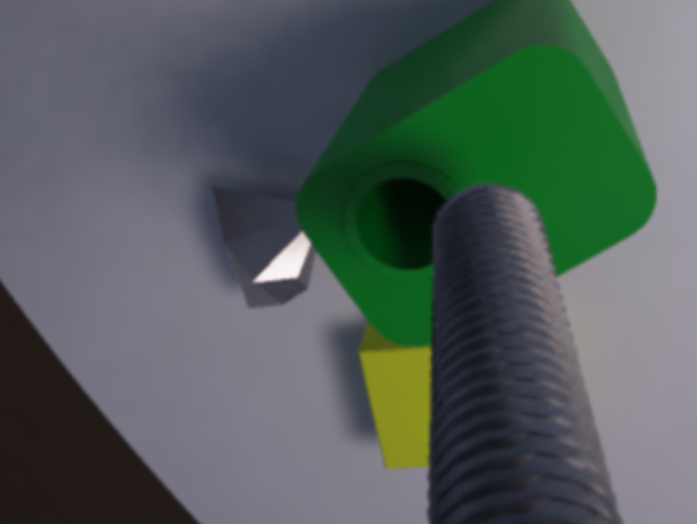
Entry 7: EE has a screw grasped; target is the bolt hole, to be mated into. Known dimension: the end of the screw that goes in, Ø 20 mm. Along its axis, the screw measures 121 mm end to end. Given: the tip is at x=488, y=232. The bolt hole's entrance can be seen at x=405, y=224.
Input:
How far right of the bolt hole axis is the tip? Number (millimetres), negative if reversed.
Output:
15.6
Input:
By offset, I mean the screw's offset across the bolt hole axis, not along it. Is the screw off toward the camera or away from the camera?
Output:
toward the camera
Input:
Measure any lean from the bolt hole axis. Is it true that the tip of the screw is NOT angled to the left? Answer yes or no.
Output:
no
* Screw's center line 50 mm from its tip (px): x=506, y=384
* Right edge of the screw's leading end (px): x=538, y=241
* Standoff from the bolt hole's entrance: 21.2 mm
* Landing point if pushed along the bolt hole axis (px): x=492, y=190
